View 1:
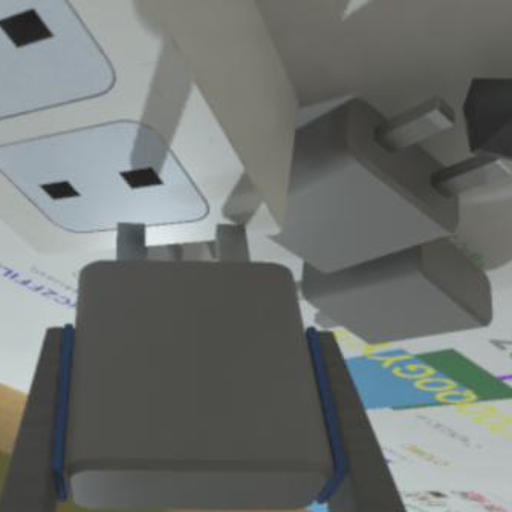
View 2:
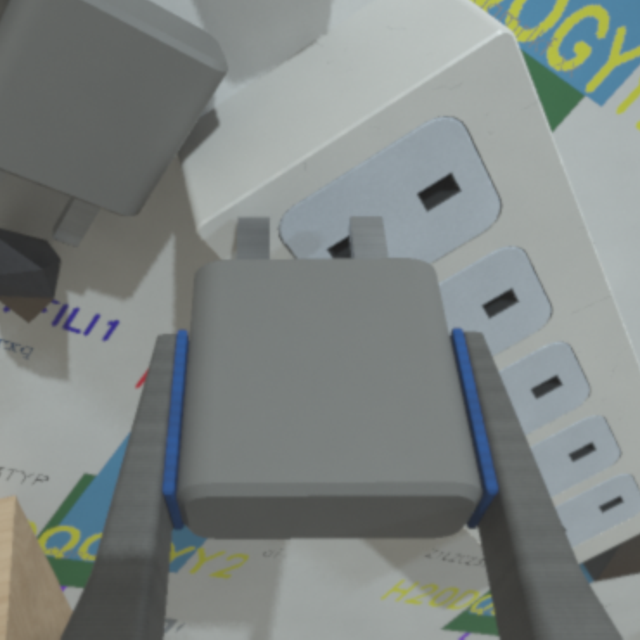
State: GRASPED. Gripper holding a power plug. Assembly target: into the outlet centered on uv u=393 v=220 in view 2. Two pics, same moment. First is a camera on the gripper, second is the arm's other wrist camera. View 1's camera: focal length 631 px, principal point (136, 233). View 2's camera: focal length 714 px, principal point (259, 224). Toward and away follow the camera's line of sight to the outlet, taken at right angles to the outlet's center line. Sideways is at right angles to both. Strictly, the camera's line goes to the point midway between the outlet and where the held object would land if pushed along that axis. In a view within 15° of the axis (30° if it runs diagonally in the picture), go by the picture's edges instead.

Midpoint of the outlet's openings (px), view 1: (99, 184)
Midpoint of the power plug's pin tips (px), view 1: (180, 227)
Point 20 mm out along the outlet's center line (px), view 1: (74, 262)
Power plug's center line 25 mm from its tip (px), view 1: (186, 321)
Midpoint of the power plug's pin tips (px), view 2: (309, 221)
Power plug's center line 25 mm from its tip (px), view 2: (315, 327)
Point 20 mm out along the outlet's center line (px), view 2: (431, 280)
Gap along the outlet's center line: 3.4 mm
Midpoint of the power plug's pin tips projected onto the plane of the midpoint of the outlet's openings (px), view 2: (304, 212)
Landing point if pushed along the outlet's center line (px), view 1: (183, 215)
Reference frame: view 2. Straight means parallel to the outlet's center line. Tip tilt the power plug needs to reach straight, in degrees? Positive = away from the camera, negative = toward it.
+5°
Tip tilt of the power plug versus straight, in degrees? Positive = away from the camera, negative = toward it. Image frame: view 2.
-5°
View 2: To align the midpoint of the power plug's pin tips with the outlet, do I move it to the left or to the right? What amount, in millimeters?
15.1 mm right
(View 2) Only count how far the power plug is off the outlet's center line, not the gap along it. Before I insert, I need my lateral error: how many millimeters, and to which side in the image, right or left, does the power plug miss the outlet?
15.1 mm, left
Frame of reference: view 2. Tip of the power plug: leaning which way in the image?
Right
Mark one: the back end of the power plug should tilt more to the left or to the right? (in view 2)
right
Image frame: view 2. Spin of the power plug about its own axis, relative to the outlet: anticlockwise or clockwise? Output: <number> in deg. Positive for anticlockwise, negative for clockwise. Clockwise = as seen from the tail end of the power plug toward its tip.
-29
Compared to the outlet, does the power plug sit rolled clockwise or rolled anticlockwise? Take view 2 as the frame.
Clockwise
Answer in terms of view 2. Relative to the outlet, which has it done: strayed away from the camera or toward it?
toward
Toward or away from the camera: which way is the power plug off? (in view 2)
Toward the camera
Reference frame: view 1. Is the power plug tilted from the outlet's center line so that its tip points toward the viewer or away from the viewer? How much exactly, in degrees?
13° away
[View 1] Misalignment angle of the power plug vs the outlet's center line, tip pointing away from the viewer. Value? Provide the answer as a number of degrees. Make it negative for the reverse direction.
13
